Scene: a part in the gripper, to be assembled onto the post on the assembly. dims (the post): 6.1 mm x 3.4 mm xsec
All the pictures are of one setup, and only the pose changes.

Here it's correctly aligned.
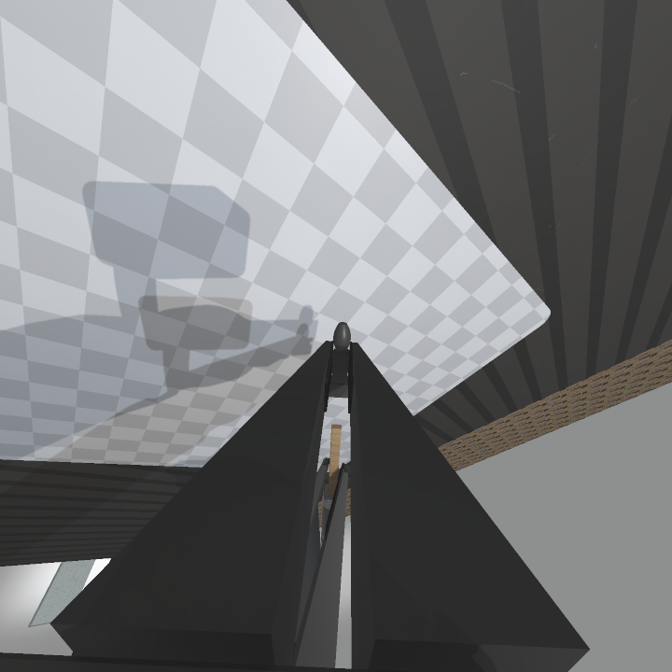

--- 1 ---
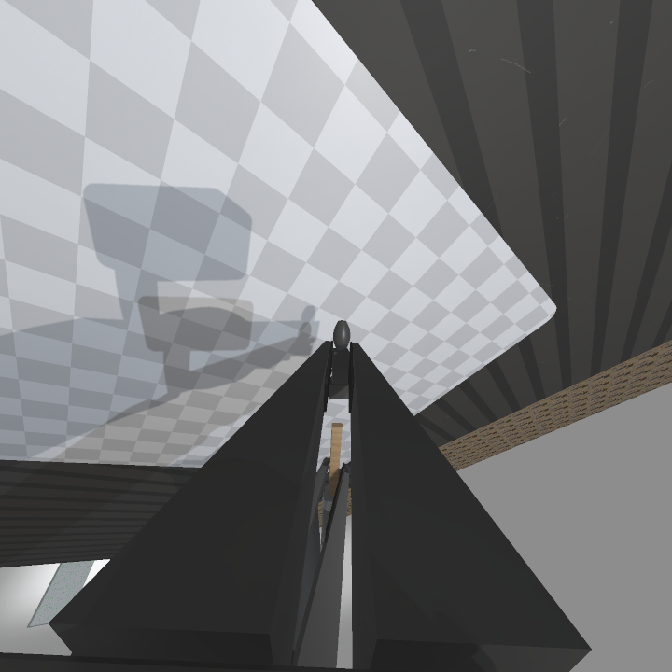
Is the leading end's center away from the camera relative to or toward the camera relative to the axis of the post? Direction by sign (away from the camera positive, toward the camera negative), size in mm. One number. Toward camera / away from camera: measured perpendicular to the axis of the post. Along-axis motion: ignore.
1
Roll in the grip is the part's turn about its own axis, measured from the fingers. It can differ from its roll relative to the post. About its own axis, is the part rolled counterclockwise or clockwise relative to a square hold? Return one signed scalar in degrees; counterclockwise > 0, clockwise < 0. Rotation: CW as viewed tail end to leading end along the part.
9
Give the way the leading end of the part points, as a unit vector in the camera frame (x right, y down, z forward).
[-0.04, 0.97, 0.23]
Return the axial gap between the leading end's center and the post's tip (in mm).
20 mm
